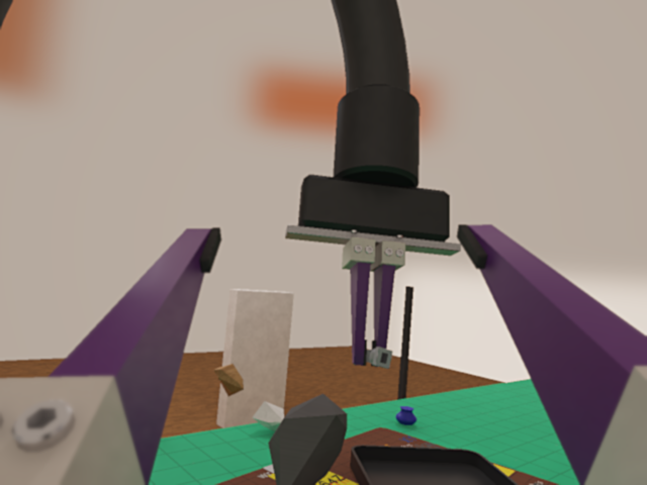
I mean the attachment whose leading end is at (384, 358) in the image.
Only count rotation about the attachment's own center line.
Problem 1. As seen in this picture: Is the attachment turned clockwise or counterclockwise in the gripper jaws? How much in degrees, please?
Clockwise, 10°
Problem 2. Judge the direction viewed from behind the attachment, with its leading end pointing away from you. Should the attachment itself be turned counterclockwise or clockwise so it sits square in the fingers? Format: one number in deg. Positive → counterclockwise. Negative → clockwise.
-10
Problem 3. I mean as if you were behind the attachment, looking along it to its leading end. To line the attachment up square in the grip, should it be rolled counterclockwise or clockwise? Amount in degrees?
Clockwise, 10°
